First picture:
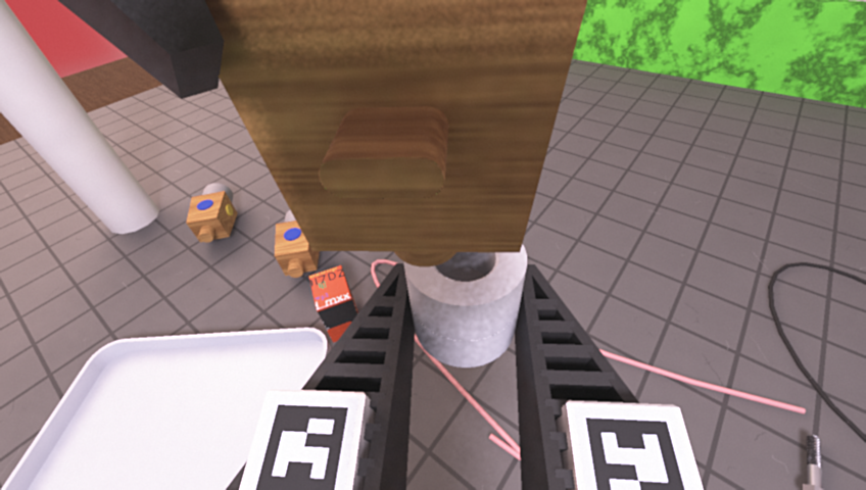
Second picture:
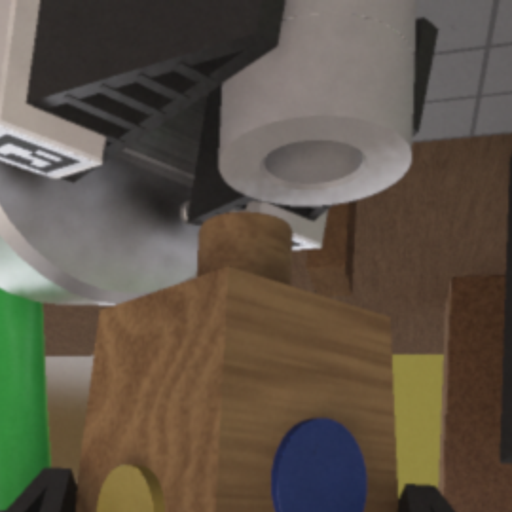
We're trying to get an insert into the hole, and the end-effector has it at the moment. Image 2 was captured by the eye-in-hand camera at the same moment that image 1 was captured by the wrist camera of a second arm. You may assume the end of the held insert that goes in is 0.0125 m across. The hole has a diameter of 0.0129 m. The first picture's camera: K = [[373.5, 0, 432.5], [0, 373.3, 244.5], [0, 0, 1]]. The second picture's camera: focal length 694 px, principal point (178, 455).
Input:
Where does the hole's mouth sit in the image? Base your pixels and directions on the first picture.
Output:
(464, 255)
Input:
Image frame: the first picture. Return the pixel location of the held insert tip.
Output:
(426, 242)
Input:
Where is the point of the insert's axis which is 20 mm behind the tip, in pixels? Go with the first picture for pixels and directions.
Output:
(417, 142)
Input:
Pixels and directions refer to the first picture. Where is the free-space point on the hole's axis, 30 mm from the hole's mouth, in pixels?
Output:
(465, 117)
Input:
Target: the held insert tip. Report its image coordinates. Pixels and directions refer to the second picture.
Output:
(245, 229)
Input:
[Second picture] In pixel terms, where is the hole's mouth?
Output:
(312, 166)
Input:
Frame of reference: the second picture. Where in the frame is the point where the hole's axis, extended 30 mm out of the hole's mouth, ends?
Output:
(304, 389)
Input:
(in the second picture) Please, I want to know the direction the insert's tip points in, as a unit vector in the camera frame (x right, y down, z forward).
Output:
[0.05, -1.00, 0.05]
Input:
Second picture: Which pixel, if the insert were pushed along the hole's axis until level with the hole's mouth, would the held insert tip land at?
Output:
(248, 163)
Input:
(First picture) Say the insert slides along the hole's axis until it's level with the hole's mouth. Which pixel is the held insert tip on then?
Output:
(429, 274)
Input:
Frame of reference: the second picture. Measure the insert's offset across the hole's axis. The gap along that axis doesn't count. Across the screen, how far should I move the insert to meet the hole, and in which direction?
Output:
9 mm to the right
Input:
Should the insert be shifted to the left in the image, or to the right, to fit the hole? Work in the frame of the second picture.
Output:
It should be shifted to the right.
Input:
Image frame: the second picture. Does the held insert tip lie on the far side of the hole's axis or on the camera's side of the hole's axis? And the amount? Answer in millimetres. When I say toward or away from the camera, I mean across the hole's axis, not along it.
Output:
1 mm to the camera's side
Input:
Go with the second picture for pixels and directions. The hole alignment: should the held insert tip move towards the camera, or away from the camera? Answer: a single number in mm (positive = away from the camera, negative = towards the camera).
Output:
1
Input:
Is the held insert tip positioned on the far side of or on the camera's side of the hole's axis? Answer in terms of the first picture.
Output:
camera's side
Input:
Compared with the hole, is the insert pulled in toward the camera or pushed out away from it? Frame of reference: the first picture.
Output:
Pulled in
